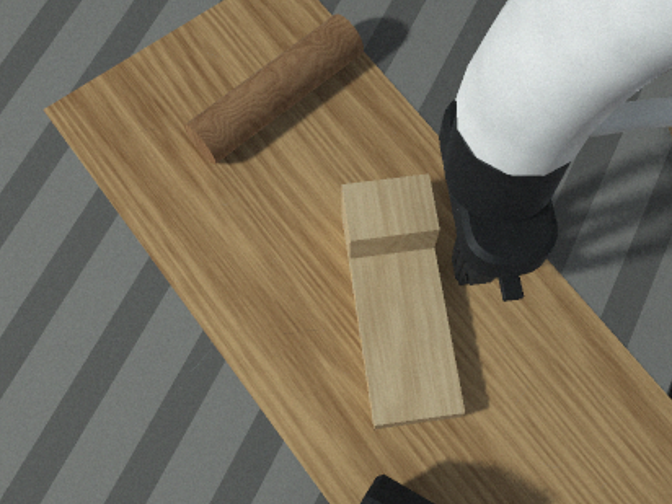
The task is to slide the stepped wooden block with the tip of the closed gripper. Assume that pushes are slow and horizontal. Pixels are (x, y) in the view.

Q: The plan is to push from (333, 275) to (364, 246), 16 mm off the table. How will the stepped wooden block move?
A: It slides, and turns clockwise by about 15° (seen from above).
